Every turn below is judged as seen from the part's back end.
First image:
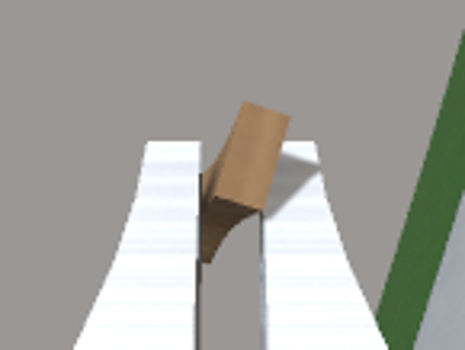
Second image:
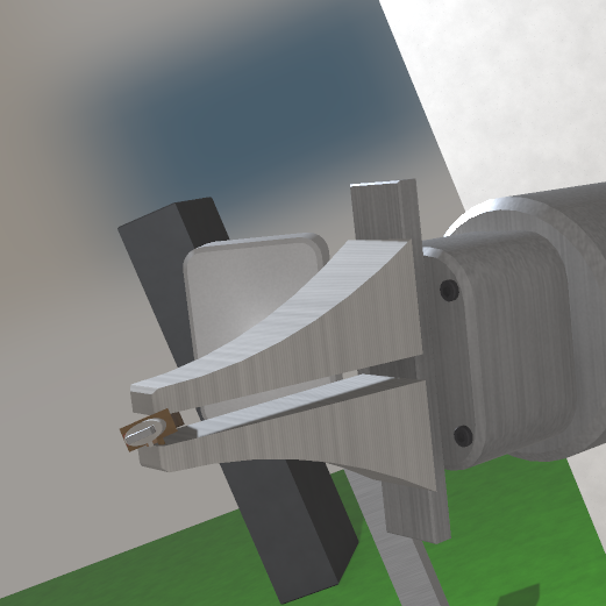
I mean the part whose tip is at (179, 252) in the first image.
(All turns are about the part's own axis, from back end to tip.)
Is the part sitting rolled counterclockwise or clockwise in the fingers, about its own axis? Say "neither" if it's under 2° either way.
clockwise
